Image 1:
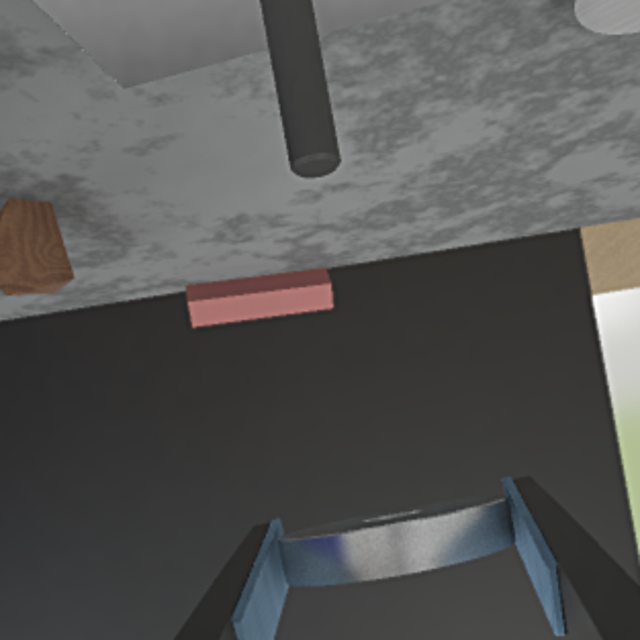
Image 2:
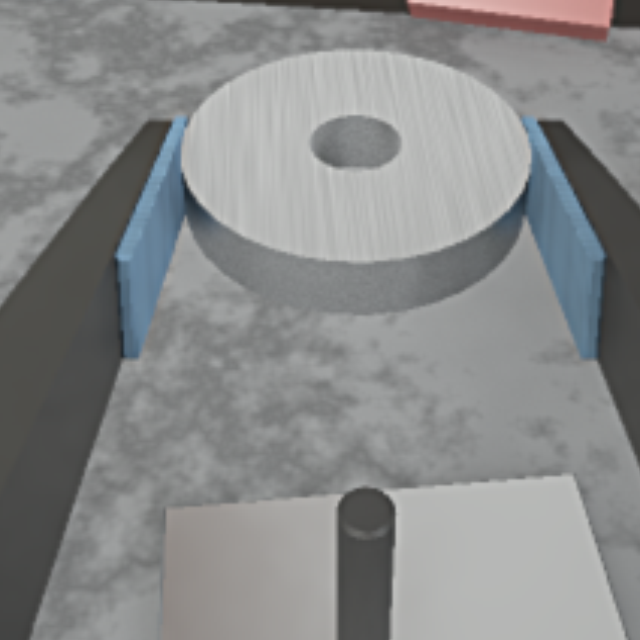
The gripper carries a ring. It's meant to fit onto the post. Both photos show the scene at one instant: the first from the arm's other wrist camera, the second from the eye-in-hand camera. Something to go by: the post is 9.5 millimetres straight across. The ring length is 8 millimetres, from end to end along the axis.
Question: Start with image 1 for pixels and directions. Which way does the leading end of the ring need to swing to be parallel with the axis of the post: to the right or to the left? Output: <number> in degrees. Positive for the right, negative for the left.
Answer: 0

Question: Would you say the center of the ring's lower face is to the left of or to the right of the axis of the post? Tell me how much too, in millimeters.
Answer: right, 2 mm

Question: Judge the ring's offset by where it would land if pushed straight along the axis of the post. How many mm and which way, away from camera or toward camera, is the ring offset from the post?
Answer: 2 mm toward the camera.

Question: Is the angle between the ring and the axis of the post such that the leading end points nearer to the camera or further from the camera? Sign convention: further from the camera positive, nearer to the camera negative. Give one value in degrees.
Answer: 0

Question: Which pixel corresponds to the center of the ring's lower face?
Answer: [392, 516]

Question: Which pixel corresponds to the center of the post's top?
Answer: [316, 169]

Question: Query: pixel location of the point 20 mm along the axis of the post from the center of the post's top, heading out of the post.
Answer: [335, 275]

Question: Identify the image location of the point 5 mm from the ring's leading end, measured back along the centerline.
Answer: [397, 542]

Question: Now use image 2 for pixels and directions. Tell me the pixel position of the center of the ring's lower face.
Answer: [355, 194]

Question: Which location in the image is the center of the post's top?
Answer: [366, 509]

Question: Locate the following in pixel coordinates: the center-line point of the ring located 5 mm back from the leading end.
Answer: [355, 162]

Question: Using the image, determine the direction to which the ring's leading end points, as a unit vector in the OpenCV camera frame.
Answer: [0.00, 0.83, 0.55]

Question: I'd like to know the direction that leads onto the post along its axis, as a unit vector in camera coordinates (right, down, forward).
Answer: [0.00, 0.83, 0.55]

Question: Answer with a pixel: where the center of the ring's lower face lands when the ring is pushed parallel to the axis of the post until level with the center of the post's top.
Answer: [350, 520]

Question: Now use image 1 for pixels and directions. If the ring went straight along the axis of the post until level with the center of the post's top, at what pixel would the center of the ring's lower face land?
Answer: [328, 162]
